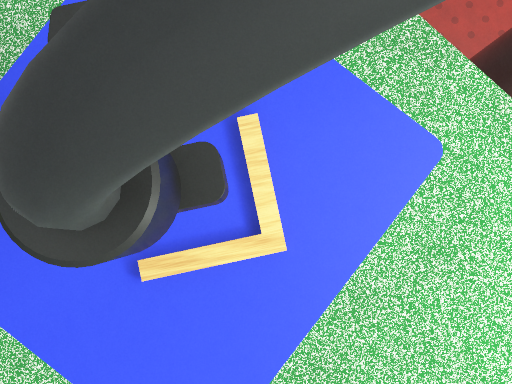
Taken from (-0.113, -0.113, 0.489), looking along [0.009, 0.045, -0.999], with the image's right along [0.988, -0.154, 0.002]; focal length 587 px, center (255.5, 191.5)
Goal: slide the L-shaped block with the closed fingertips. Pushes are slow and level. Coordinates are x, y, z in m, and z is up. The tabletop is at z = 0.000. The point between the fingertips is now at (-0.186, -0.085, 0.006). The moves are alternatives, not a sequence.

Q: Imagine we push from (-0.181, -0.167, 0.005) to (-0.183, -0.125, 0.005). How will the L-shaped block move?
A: It slides, and turns clockwise by about 20° (seen from above).

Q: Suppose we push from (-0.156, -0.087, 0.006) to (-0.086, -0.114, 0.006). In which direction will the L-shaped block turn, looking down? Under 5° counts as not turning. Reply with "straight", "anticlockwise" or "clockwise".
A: clockwise

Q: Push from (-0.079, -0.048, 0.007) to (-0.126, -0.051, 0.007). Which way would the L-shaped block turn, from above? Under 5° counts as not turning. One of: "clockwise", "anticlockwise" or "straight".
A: anticlockwise
